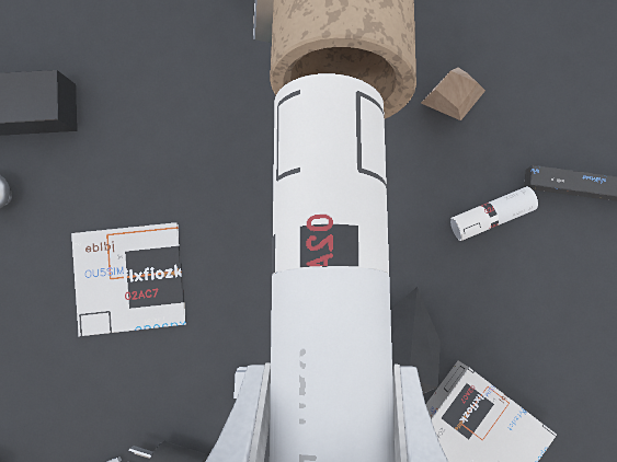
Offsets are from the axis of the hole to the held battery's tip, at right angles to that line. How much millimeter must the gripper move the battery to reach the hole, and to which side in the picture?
3 mm to the right
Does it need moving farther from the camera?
Yes.
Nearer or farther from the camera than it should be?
nearer
